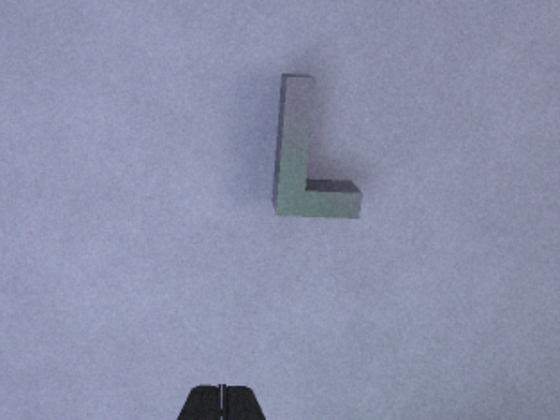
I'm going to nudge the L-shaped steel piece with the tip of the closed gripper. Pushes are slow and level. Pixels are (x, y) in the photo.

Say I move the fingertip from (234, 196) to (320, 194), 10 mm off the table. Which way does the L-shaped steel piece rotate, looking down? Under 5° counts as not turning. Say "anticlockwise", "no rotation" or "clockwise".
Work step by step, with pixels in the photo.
In the photo, it goes mostly right.
The center of mass is at (303, 161).
The push's line passes below the center of mass.
Pushing right, below the center of mass, turns it counterclockwise.
Answer: anticlockwise
